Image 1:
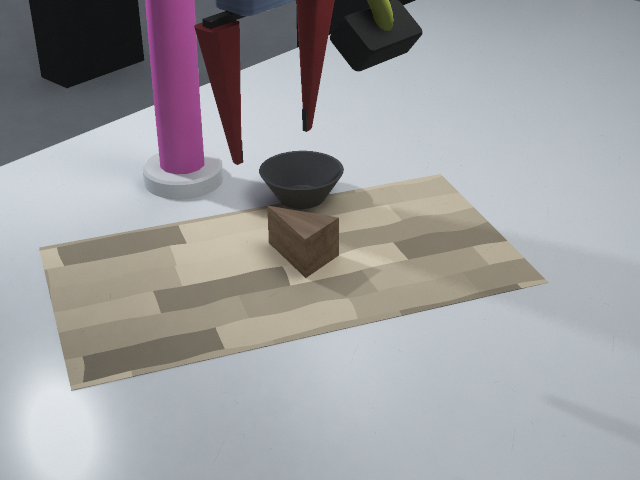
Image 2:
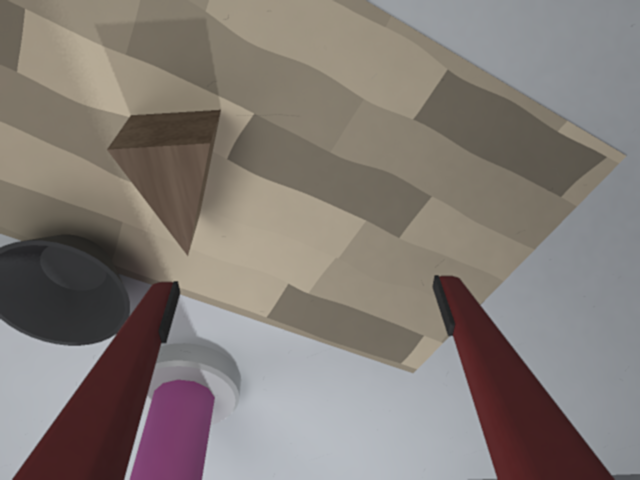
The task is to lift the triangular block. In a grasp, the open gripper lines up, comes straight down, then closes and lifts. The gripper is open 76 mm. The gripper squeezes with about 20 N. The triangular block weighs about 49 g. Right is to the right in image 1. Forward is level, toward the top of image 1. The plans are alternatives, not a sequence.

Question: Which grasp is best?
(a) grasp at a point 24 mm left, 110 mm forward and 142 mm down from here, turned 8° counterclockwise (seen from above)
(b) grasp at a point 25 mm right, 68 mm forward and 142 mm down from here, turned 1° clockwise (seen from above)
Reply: (b)

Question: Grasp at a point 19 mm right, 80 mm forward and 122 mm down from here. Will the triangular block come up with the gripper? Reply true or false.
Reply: true

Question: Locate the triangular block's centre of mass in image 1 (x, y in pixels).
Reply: (303, 239)

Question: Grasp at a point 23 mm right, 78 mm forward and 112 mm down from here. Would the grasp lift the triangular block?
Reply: No.

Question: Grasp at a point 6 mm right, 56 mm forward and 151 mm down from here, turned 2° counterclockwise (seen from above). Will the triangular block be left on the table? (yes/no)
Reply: yes

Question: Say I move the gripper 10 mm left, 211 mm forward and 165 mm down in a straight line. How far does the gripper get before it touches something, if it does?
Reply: About 247 mm

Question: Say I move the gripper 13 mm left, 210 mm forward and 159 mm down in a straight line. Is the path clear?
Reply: No.

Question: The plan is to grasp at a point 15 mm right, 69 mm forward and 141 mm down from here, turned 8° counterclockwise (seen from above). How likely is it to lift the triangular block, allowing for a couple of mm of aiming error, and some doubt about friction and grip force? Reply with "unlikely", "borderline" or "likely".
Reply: likely
